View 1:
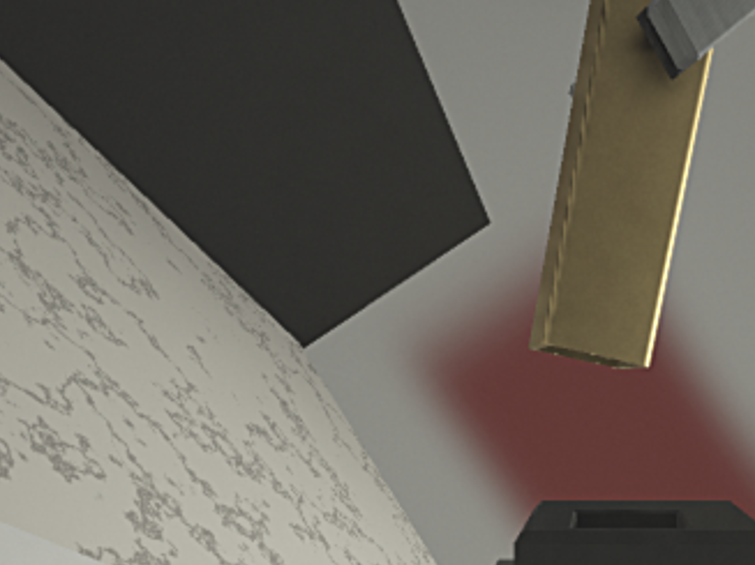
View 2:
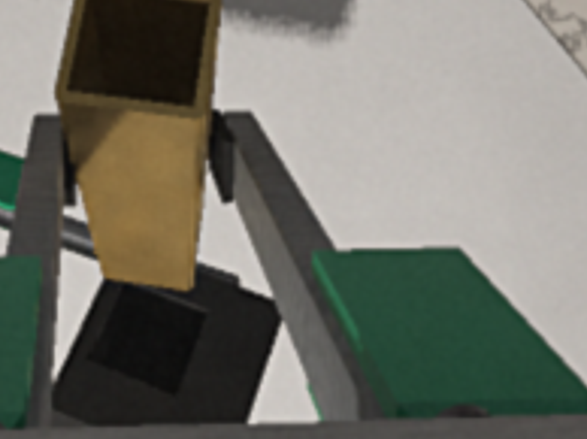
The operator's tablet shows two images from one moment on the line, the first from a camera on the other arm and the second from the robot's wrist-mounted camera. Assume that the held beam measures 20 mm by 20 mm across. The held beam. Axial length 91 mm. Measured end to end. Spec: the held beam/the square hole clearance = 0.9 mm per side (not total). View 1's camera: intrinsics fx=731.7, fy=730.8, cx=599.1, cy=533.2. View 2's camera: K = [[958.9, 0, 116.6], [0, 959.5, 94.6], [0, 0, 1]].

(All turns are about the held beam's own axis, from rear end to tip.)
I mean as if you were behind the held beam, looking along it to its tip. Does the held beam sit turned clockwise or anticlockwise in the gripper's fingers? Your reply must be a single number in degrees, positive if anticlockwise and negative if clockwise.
-11
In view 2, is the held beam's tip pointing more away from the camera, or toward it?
Away
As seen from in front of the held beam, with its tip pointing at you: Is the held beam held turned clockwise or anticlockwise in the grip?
Anticlockwise
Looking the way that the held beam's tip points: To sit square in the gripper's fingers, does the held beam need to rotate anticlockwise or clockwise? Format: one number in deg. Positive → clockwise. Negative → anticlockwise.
-11
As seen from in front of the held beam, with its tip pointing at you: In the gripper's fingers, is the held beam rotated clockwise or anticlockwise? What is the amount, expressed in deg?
Anticlockwise, 11 degrees
